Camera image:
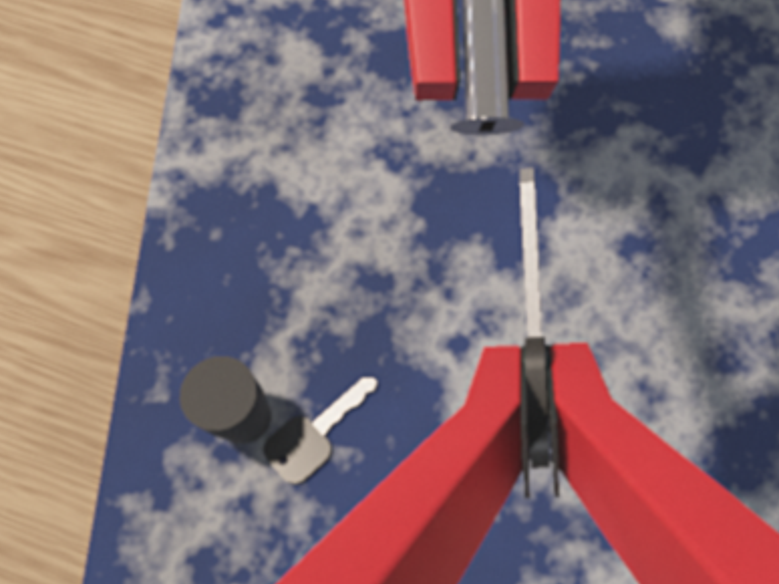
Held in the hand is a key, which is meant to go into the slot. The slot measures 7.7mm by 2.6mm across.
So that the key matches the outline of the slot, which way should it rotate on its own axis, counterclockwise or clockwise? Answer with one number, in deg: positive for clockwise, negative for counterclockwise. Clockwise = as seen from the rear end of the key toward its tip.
+10

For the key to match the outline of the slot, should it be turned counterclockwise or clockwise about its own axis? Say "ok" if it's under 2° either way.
clockwise

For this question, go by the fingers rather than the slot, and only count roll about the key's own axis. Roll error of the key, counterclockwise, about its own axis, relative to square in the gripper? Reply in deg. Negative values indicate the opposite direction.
+2

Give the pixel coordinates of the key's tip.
(527, 169)

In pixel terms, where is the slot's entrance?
(487, 126)

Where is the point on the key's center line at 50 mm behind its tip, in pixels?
(541, 455)

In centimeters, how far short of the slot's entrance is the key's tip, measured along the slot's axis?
0.8 cm

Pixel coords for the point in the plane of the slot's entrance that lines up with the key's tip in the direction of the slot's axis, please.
(525, 125)
